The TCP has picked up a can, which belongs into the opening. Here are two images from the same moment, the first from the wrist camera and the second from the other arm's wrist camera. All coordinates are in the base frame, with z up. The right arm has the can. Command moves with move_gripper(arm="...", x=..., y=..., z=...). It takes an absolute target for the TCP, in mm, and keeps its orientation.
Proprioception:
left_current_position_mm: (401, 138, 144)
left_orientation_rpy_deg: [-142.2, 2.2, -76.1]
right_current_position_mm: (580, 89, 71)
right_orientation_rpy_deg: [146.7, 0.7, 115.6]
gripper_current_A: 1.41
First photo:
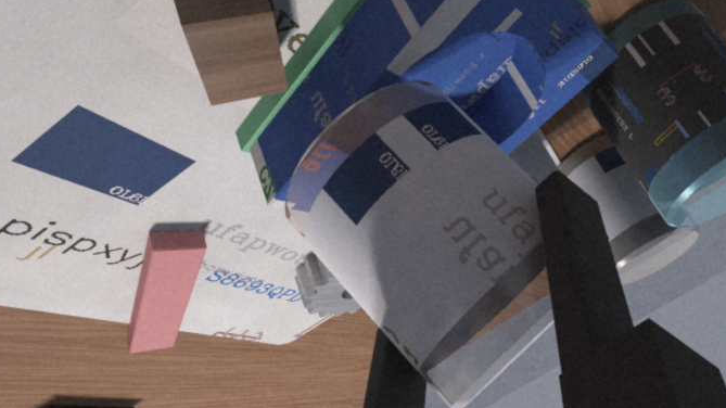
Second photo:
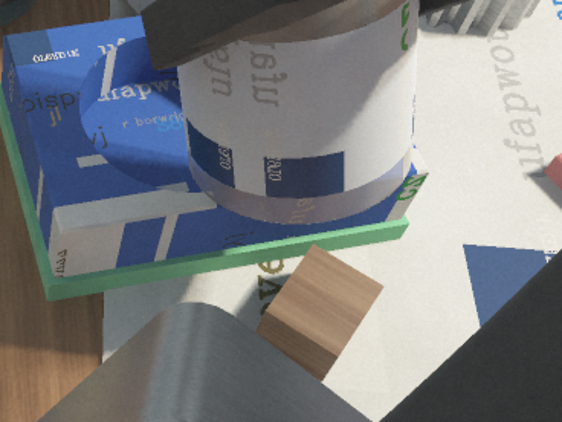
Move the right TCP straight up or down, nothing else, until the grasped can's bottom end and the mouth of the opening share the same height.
move_gripper(arm="right", x=580, y=89, z=56)
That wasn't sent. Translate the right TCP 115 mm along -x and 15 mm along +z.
move_gripper(arm="right", x=465, y=89, z=86)
